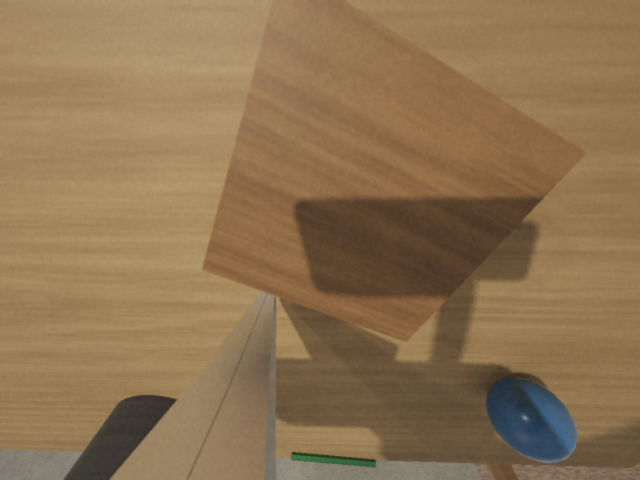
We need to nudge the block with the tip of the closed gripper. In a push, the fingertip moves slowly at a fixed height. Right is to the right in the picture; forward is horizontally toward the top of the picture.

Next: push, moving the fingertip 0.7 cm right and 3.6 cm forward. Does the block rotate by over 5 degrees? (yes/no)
yes

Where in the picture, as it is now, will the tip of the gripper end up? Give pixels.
(280, 218)

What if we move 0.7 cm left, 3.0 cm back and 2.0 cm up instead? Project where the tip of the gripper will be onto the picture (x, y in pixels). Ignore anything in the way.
(252, 381)

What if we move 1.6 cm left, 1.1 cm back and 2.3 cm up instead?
(219, 359)

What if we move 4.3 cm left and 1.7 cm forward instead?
(162, 262)
